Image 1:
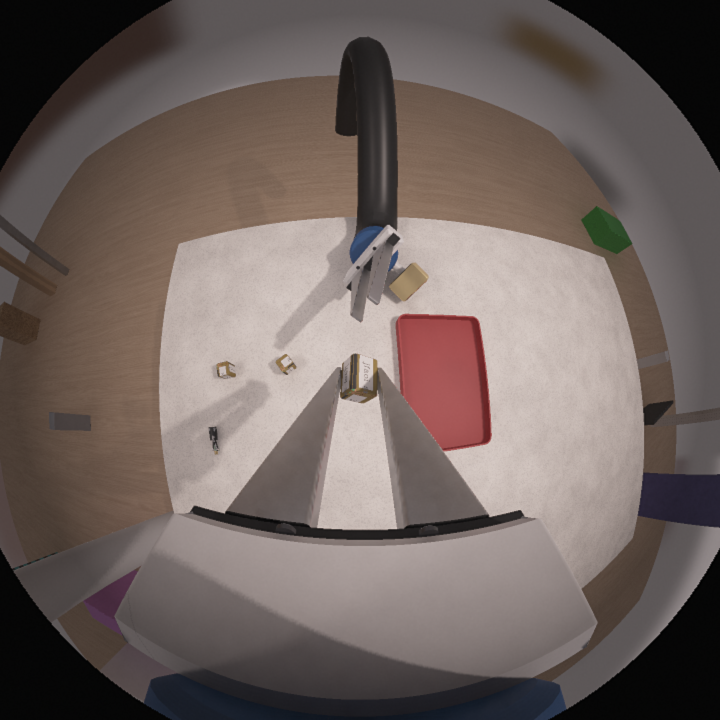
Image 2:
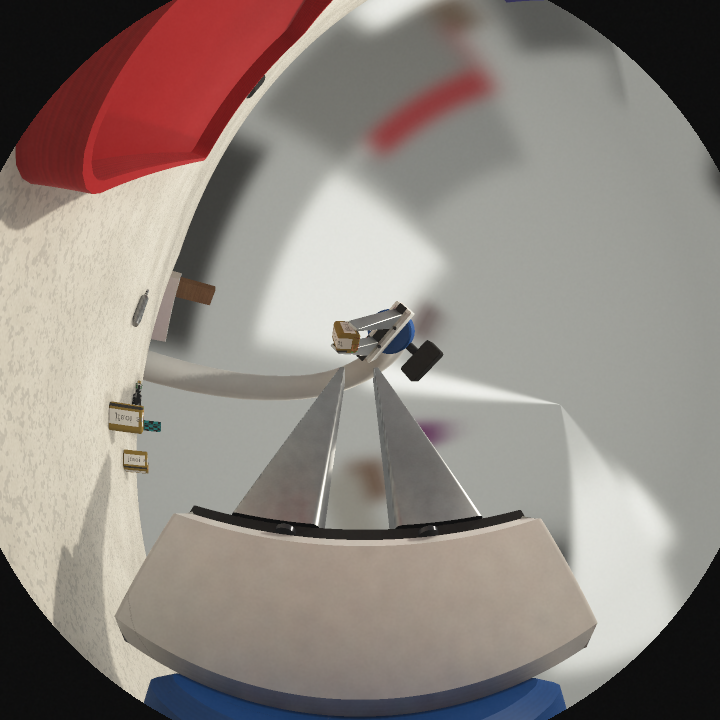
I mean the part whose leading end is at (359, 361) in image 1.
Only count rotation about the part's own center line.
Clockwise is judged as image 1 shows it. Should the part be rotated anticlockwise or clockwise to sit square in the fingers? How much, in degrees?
29 degrees anticlockwise

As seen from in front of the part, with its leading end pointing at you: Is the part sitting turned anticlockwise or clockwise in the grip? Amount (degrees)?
29 degrees anticlockwise

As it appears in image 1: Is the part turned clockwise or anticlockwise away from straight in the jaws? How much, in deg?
29 degrees clockwise
